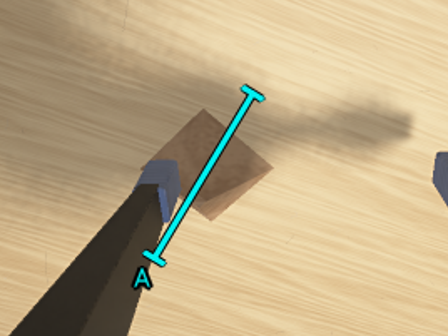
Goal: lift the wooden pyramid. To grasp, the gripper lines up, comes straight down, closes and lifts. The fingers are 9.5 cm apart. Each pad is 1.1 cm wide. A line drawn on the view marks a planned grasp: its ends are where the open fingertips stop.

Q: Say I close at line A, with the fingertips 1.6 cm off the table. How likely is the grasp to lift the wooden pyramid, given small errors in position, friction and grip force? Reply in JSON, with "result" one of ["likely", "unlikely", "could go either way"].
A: {"result": "unlikely"}
